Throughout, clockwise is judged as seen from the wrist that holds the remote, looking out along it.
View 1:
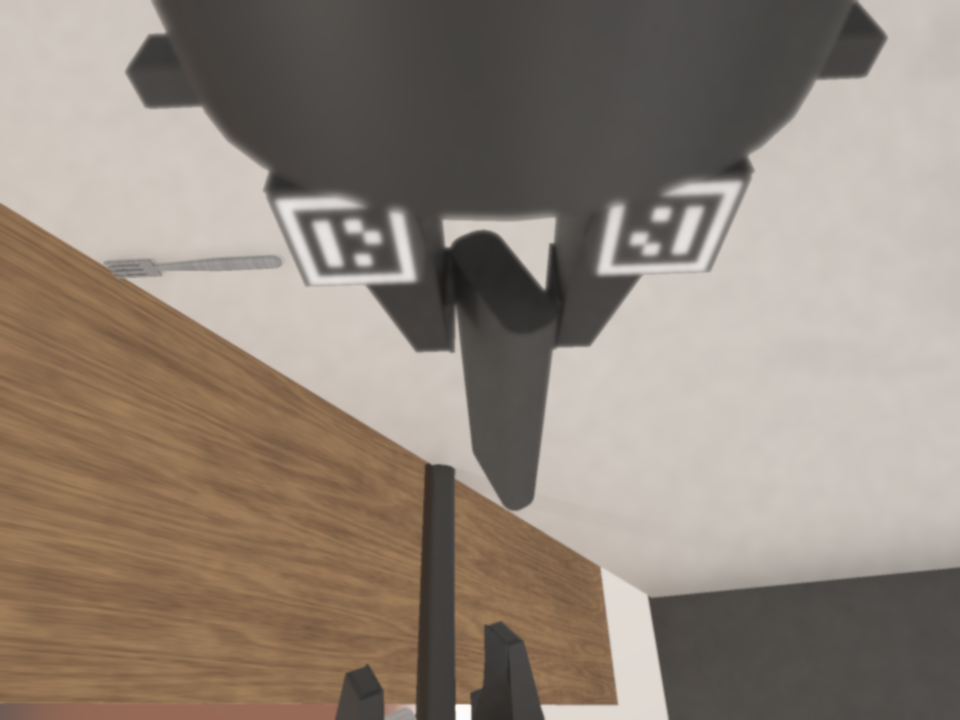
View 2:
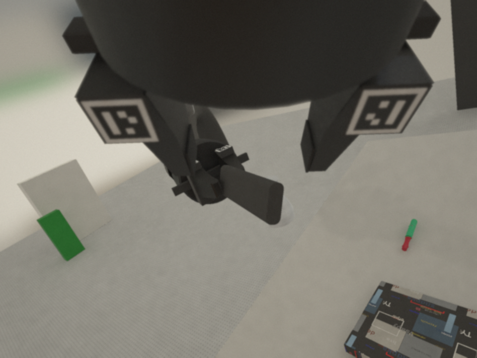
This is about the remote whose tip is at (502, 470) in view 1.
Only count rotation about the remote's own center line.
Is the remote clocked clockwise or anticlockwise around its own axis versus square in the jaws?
anticlockwise
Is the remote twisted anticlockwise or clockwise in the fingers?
anticlockwise
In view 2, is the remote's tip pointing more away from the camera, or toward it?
toward
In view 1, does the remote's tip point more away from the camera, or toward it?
away
